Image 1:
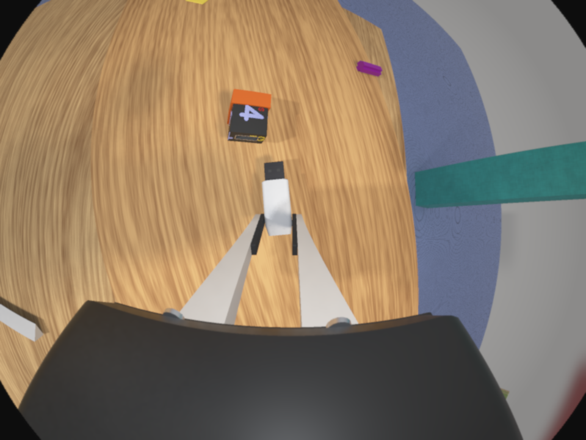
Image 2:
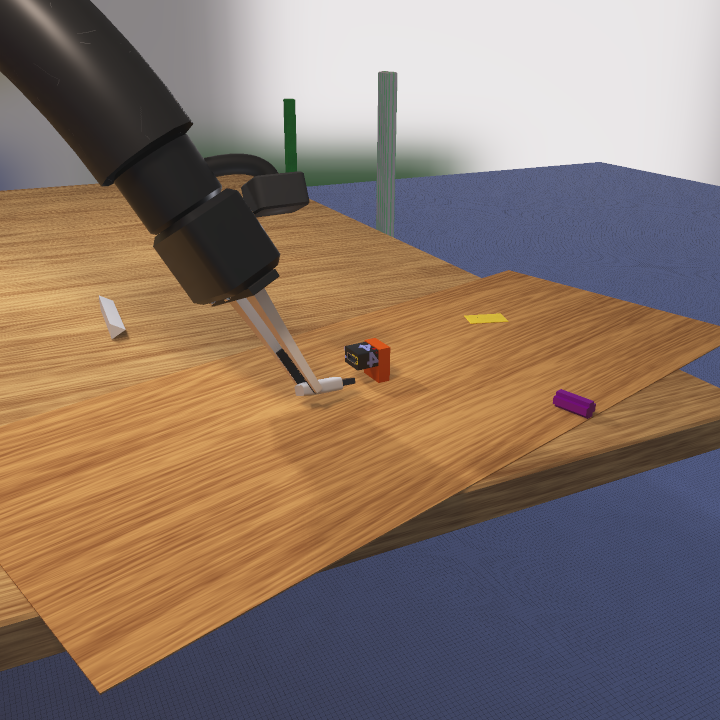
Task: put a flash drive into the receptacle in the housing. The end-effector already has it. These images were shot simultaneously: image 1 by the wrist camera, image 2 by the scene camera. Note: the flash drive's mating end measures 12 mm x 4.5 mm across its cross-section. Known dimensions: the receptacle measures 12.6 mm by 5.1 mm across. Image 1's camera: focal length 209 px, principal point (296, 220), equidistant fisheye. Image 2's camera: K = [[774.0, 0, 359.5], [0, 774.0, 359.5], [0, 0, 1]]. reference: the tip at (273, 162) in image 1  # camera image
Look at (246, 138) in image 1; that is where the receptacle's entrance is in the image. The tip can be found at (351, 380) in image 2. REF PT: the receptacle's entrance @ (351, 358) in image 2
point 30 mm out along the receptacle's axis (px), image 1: (243, 189)
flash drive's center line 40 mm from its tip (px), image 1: (279, 227)
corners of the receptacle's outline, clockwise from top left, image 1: (236, 135), (258, 137), (256, 140), (235, 138)
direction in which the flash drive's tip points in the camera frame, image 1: [-0.10, -0.99, 0.06]
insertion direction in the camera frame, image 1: [0.00, -1.00, 0.02]
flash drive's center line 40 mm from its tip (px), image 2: (304, 389)
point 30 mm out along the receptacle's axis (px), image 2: (316, 365)
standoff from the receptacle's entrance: 11.0 mm
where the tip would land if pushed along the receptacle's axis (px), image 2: (363, 377)
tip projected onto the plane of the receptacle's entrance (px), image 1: (274, 146)
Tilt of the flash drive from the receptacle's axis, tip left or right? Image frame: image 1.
left
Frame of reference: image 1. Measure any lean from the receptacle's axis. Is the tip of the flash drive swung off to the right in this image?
No.
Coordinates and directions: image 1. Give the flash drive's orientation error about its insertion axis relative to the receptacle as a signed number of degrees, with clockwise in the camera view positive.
-22°
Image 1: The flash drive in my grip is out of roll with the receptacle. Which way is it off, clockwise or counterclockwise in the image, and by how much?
Counterclockwise, by 22°.
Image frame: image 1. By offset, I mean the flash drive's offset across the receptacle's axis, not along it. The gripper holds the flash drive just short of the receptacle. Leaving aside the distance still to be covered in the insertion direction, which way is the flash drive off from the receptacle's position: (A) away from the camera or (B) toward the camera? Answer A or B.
A
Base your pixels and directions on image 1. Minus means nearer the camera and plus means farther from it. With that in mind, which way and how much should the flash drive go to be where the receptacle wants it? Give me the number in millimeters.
-12.8 mm
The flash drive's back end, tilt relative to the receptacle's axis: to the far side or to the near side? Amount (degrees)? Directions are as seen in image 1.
near side, 3 degrees
